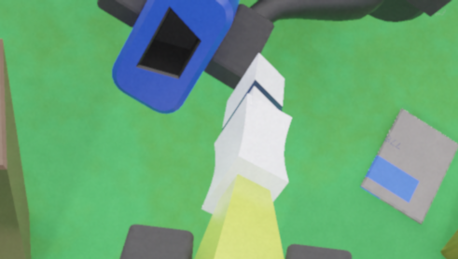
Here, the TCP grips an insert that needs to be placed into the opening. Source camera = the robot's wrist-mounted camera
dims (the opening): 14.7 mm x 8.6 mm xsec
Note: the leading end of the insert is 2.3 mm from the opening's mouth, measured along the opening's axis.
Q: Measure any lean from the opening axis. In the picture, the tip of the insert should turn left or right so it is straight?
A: right
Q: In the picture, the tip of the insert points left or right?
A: left
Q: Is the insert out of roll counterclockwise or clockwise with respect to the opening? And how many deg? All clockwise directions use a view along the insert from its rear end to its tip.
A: counterclockwise, 1°
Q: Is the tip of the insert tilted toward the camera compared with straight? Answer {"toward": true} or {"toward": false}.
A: {"toward": true}
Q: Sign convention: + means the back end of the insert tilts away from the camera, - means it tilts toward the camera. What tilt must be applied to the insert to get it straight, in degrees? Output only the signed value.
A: -7
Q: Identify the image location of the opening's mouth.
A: (171, 48)
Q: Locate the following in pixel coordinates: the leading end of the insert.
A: (258, 84)
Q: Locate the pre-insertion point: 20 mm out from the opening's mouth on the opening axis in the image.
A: (153, 81)
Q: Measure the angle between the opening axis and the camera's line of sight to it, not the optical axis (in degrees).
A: 21°
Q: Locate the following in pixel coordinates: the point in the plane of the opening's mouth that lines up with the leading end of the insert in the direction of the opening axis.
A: (259, 80)
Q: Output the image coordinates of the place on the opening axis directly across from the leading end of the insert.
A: (169, 52)
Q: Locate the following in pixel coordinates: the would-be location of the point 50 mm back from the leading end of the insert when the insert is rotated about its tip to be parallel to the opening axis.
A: (237, 198)
